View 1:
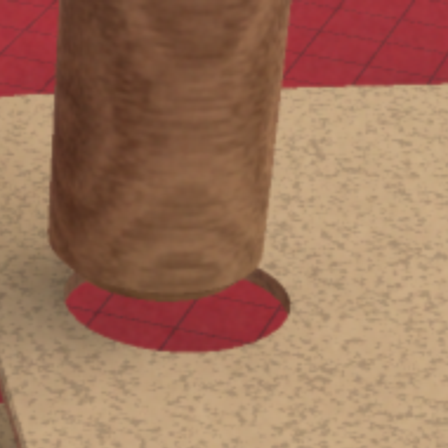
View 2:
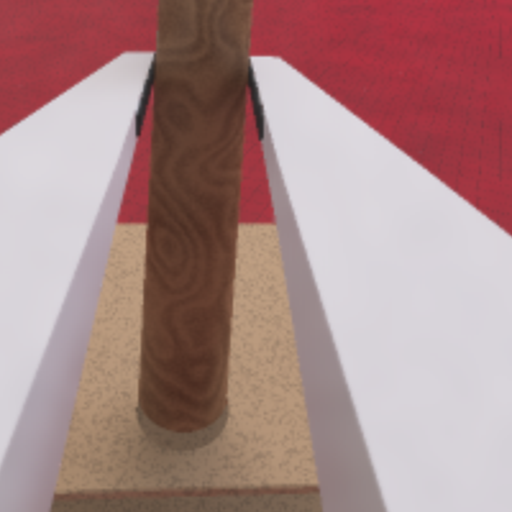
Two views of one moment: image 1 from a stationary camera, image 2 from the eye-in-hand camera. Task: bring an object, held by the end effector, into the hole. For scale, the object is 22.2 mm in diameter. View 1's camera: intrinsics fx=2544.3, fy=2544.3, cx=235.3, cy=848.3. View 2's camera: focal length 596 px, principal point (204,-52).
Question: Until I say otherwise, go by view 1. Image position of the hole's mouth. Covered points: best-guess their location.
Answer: (177,298)
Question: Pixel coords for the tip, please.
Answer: (154,258)
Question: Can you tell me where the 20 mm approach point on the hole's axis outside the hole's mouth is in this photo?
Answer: (187,114)
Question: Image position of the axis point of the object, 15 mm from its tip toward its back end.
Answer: (165,120)
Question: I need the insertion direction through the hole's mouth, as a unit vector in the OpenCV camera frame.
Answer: [-0.06, 0.78, 0.63]
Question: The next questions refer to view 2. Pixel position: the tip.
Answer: (182,400)
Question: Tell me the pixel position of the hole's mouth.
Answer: (182,406)
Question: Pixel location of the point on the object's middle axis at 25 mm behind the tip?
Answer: (187,306)
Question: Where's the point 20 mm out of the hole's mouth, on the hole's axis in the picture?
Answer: (185,335)
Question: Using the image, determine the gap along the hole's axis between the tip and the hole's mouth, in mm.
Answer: 4 mm
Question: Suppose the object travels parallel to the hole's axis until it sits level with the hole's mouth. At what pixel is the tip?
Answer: (181,415)
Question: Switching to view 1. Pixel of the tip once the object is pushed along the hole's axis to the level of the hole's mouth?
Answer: (152,297)
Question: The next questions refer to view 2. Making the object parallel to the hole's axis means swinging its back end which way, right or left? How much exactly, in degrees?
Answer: left, 1°
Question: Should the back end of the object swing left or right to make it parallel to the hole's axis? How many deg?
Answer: left, 1°
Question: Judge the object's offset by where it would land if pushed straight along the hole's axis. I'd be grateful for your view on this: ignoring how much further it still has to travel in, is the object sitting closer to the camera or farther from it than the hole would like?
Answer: closer
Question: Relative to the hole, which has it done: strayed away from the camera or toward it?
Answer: toward
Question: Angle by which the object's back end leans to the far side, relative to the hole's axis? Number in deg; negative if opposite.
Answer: 1
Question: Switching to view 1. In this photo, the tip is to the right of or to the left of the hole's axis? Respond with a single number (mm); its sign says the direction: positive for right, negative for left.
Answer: -3
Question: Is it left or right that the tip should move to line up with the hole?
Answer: right
